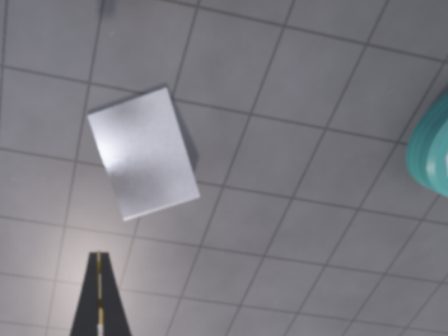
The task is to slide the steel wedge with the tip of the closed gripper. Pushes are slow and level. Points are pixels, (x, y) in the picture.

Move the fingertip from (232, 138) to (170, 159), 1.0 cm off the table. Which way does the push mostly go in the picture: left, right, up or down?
left

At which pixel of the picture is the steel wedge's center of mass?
(147, 166)

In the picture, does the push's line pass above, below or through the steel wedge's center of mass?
Through it

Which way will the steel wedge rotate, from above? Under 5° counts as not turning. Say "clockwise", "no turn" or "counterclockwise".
no turn
